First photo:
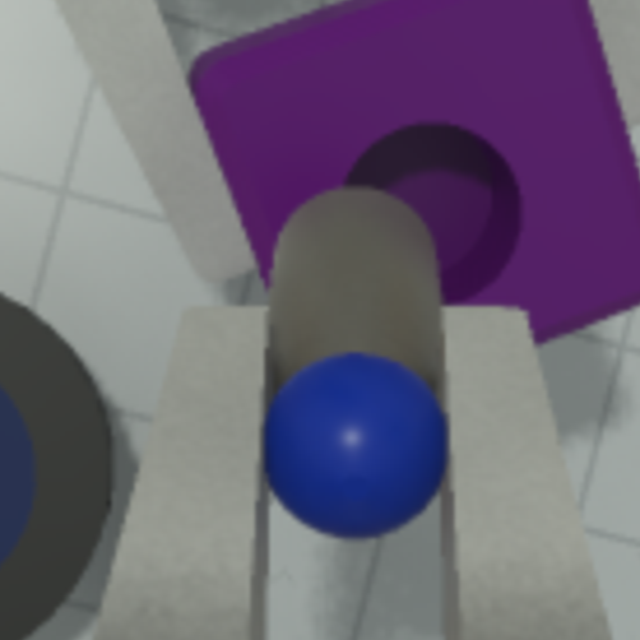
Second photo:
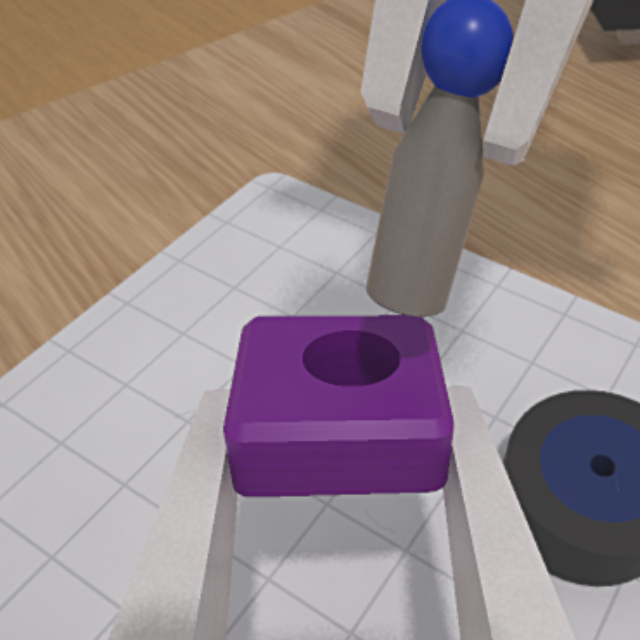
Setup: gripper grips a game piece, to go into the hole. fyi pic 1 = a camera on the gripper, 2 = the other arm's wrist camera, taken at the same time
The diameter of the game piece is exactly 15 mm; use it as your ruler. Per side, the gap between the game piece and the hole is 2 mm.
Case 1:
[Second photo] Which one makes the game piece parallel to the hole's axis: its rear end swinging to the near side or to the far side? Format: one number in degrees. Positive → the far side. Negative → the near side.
-5
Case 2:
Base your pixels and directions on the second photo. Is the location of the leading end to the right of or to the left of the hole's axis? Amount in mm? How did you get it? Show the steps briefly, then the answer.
Leading end at (405, 298), hole at (351, 357)
Gap along the axis ≈ 13.9 mm
Pushed straight in, it lands at (402, 361)
Its miss has a component of 50.6 px right
Scale that way ≈ 5.17 px/mm
Offset = 50.6 / 5.17 = 9.8 mm
Answer: 9.8 mm right
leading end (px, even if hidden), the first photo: (355, 263)
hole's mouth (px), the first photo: (430, 216)
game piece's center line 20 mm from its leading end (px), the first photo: (355, 342)
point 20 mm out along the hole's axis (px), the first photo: (472, 255)
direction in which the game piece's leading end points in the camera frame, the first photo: [-0.09, -0.40, 0.91]
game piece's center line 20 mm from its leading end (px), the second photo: (433, 187)
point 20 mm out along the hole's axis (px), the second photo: (351, 262)
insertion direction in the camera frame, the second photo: [-0.04, 0.77, 0.64]
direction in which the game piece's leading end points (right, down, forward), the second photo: [-0.21, 0.80, 0.56]
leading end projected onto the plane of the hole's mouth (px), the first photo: (335, 235)
